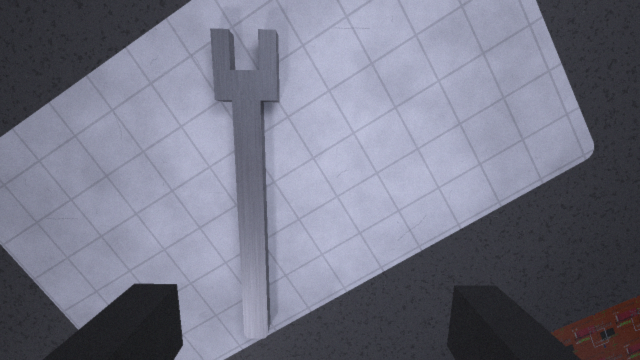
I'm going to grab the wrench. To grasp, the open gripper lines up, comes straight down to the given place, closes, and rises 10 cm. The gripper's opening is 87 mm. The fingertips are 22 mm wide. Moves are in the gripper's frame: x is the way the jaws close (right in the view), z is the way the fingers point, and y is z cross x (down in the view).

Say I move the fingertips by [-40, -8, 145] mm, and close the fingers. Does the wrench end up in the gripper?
Yes.
